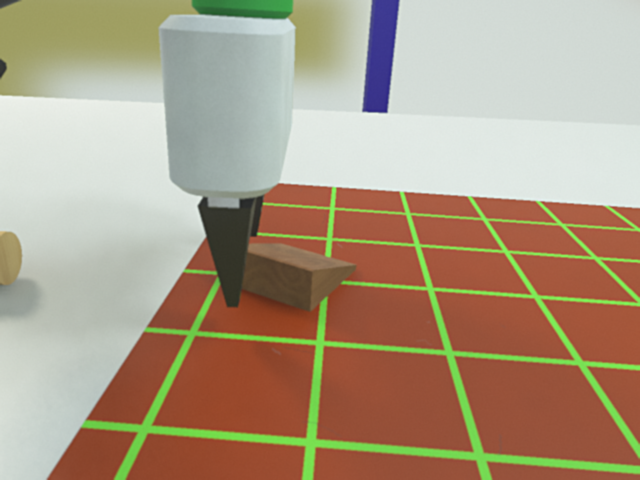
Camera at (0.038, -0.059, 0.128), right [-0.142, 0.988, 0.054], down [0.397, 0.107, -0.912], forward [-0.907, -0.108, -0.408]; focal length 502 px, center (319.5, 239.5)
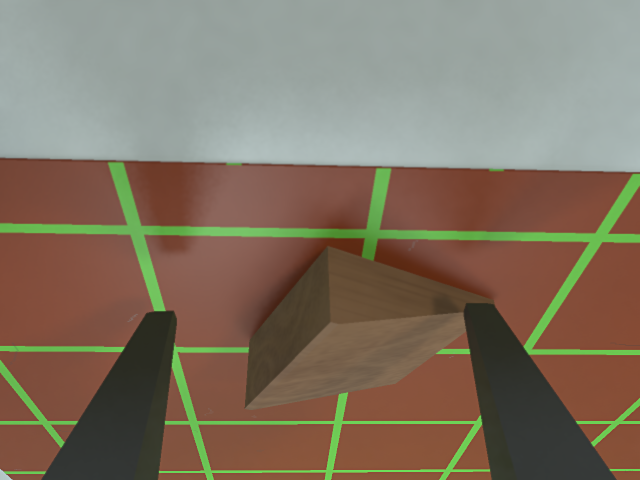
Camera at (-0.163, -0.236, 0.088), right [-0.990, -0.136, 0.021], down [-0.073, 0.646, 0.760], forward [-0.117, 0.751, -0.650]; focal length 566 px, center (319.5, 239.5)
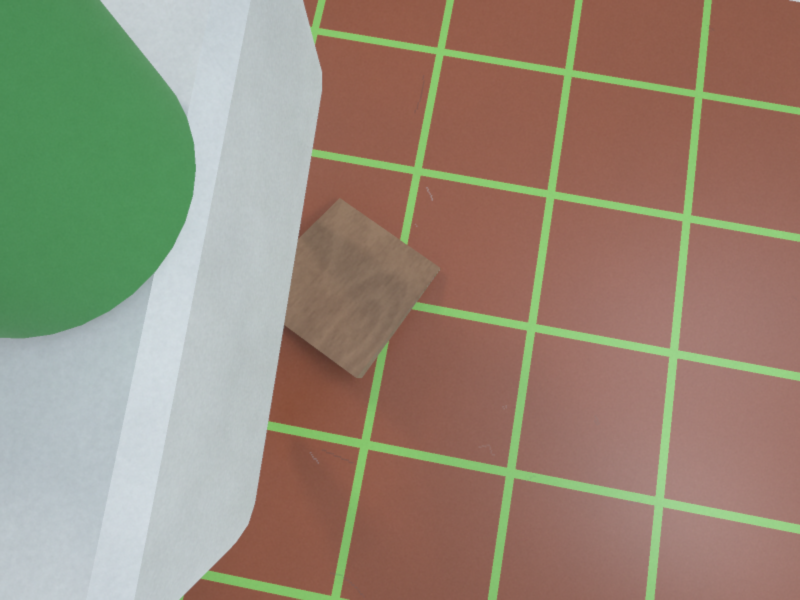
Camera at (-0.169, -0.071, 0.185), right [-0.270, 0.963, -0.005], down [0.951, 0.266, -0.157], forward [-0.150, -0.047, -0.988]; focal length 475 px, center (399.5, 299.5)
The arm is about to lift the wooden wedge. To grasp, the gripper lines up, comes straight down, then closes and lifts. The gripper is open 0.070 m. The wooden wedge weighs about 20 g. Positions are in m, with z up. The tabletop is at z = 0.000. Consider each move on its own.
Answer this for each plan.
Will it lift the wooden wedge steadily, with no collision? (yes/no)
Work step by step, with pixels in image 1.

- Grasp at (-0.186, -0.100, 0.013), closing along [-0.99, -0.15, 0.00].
Open fingertips: (292, 236) and (285, 299)
Their height above the table: 0.013 m
Way in: clear.
The fingers overlap it by 0.009 m from their tips.
They meet a corner or a slope.
That's too steep for friction to hold.
Answer: no

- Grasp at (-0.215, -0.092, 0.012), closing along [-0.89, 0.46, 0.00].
Open fingertips: (272, 265) and (347, 226)
Their height above the table: 0.012 m
Way in: a finger hits the wooden wedge at (269, 255).
Answer: no
